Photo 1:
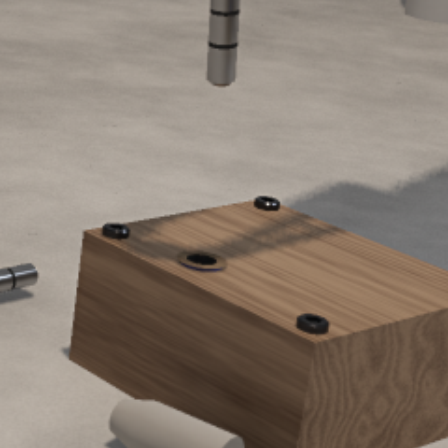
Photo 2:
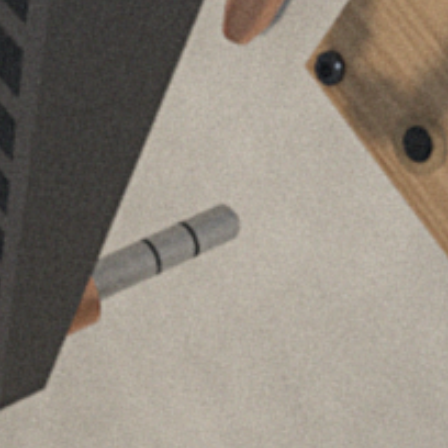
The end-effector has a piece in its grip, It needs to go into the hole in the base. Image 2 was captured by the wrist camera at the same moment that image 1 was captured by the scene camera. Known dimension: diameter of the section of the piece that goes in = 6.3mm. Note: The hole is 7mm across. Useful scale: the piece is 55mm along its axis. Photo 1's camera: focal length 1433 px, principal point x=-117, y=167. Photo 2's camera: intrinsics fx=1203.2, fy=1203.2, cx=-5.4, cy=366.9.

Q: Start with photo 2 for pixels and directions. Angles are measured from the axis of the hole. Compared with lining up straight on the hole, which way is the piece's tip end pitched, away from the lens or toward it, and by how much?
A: Toward the lens, 7.0°

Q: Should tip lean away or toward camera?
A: away

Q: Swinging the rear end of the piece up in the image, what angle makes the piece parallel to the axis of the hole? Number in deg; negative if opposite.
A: 4.8

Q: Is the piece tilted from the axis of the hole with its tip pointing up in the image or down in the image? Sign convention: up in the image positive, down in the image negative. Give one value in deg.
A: 4.8

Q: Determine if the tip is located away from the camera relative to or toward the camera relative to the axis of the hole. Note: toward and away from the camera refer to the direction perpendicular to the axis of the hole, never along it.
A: Away

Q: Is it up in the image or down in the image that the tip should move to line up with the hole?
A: Up

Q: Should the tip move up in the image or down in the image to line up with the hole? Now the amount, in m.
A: Up, 0.0017 m
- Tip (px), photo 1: x=220, y=83
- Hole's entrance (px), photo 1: x=201, y=259
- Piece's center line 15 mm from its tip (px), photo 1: x=224, y=18
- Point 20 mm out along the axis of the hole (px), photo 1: x=213, y=178
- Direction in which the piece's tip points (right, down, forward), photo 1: [0.04, 0.92, 0.39]
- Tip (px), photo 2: x=231, y=219
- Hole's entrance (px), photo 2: x=417, y=144
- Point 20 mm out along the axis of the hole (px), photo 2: x=337, y=172
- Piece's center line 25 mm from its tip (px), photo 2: x=106, y=276
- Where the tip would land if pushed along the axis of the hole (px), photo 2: x=411, y=156
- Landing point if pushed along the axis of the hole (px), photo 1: x=195, y=262

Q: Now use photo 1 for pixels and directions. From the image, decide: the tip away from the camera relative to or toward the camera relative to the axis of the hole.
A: Toward

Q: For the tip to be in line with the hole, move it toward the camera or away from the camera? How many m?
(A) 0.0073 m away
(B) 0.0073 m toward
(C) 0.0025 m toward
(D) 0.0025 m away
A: D
